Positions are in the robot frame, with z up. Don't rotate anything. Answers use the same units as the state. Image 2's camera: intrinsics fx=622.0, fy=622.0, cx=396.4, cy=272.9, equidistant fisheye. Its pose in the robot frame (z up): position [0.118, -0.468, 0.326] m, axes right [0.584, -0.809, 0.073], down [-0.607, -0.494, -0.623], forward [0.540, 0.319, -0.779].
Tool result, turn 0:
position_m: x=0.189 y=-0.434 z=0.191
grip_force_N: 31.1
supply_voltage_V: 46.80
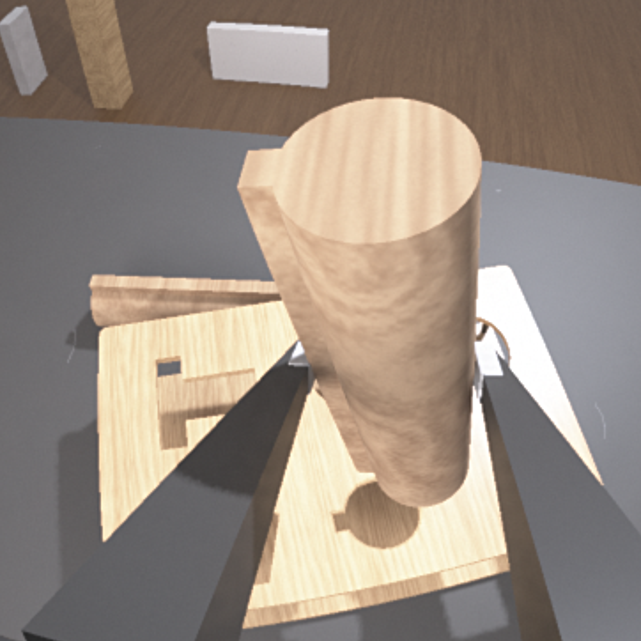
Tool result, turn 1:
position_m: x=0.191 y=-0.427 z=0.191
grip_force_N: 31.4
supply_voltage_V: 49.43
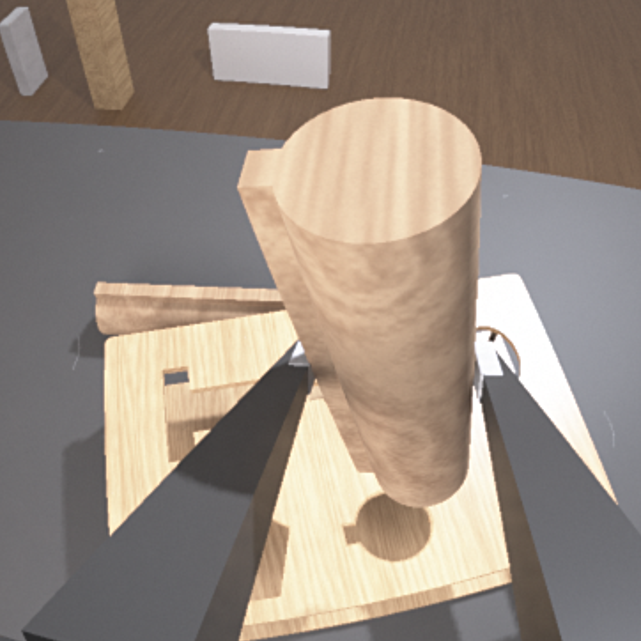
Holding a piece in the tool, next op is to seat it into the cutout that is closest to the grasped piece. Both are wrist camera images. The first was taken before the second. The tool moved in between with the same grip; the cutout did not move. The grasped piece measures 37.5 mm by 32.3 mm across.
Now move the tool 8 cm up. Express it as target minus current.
x=0.000 y=0.000 z=0.080

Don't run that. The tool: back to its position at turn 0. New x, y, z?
x=0.189 y=-0.434 z=0.191
